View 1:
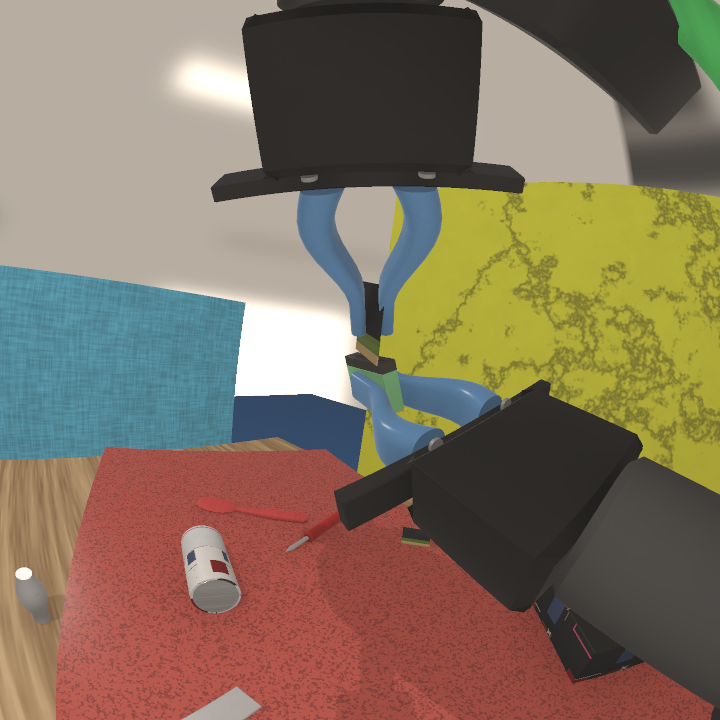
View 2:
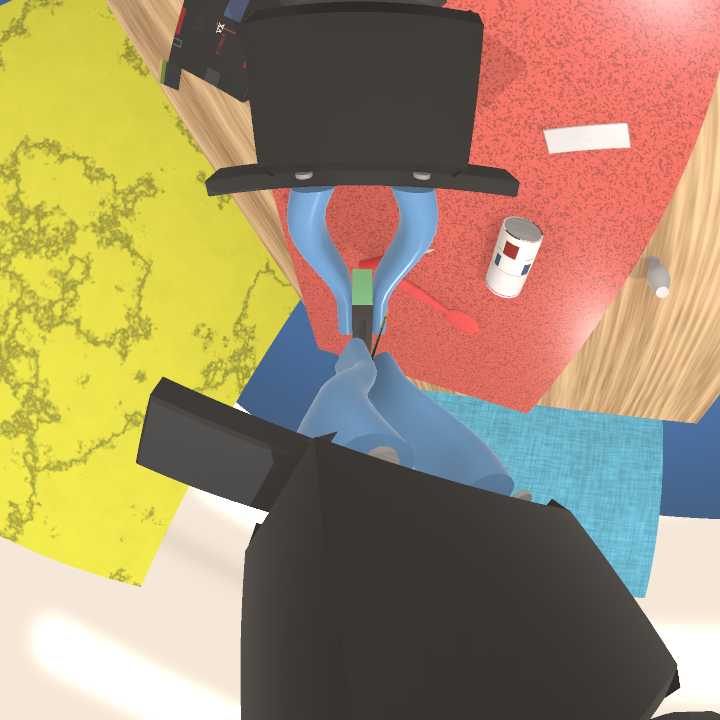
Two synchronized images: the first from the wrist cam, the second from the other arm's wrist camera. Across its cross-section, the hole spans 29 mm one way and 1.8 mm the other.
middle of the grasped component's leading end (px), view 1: (365, 356)
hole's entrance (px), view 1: (367, 357)
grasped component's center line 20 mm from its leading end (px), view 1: (370, 311)
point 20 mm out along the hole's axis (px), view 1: (358, 315)
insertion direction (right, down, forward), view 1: [0.21, 0.95, 0.22]
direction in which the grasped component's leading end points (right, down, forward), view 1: [-0.10, 0.96, 0.26]
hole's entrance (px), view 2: (362, 342)
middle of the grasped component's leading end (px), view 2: (378, 334)
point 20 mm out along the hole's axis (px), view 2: (362, 387)
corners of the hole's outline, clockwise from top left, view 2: (359, 320), (364, 320), (364, 360), (359, 360)
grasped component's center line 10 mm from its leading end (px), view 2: (372, 354)
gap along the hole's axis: 3.0 mm
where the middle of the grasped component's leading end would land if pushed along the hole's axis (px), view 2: (378, 328)
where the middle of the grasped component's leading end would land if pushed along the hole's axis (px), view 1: (367, 363)
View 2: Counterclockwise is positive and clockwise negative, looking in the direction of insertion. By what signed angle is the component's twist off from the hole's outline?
-11°
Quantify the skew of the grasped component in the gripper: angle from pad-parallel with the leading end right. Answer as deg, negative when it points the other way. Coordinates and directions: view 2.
8
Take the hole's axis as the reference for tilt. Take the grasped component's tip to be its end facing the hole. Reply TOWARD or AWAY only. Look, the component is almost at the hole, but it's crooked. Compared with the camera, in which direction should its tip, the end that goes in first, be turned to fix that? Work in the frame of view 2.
TOWARD
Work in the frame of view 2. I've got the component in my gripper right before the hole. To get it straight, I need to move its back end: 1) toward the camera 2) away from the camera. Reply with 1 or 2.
2
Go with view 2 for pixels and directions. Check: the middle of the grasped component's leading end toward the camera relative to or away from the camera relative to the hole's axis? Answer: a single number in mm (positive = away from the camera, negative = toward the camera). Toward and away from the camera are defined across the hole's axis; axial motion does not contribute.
-9.6
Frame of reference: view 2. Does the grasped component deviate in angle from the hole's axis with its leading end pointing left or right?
right
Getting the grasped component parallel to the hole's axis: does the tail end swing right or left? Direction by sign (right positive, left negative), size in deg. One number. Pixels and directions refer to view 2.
14
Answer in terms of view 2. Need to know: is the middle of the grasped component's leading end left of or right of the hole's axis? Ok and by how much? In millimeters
6.3 mm right
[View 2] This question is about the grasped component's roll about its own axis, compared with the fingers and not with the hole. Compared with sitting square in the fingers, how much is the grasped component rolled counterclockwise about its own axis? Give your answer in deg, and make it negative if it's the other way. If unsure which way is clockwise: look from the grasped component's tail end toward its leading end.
19
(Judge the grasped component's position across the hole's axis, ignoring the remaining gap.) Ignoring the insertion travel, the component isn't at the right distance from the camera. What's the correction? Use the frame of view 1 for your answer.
Move it farther from the camera.
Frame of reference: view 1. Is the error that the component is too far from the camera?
No
